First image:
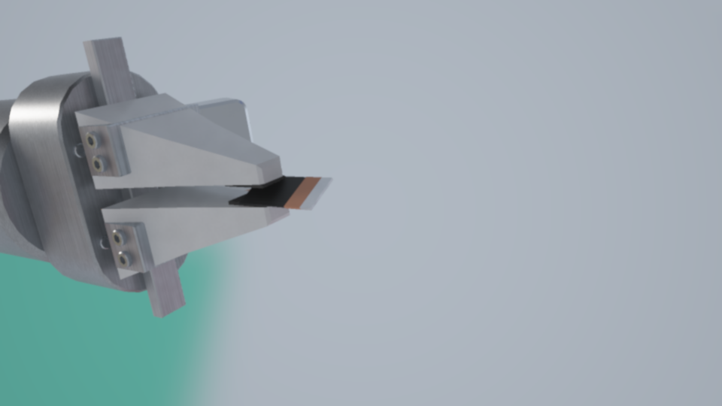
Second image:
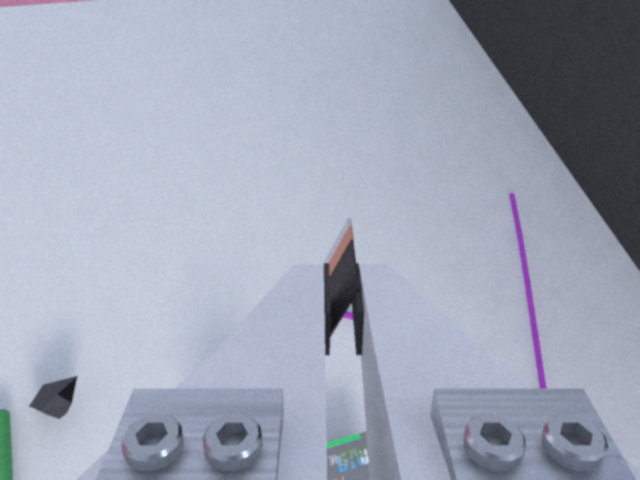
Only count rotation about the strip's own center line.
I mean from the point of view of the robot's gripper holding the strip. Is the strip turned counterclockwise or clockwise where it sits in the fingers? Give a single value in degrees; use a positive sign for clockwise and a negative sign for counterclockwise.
25

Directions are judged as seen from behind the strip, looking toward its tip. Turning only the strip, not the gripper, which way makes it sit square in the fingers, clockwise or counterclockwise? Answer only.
Counterclockwise

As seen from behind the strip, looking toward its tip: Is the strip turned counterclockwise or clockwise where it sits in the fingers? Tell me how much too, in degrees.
Clockwise, 25°

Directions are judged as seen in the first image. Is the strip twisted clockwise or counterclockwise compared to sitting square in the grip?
Counterclockwise
